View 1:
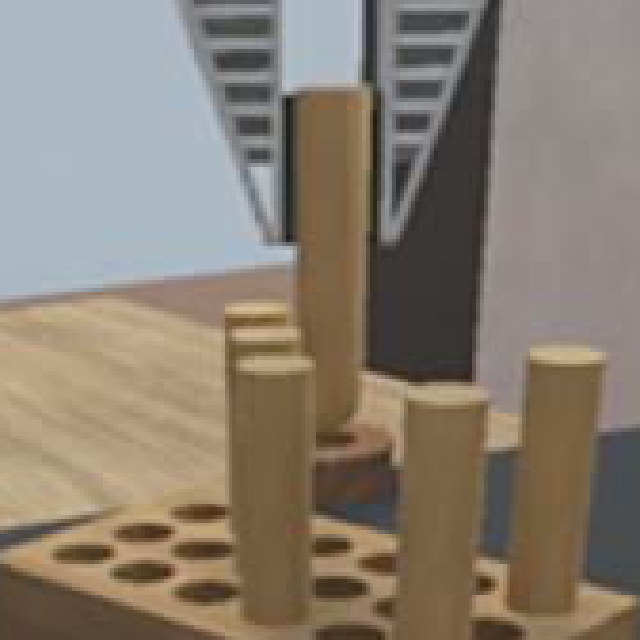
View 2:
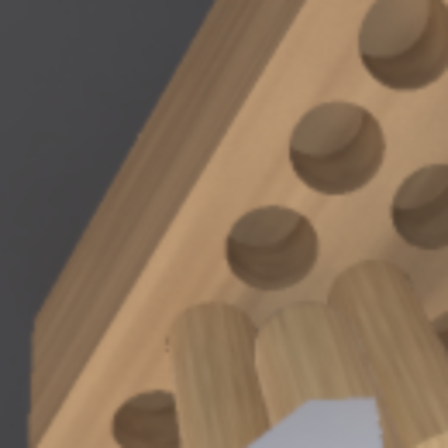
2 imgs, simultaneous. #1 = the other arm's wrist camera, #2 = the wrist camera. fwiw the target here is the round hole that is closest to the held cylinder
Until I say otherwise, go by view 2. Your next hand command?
Shift the held cylinder 1 mm further from the camera. Then push it straight in.
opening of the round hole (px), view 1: [322, 545]
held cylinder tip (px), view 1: [327, 429]
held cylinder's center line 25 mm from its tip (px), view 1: [329, 294]
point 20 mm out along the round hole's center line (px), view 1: [323, 448]
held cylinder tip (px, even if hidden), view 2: [299, 328]
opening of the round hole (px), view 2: [272, 249]
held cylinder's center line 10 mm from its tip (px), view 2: [313, 369]
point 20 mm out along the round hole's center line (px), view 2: [294, 318]
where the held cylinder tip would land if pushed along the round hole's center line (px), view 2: [272, 244]
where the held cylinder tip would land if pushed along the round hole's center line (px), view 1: [325, 545]
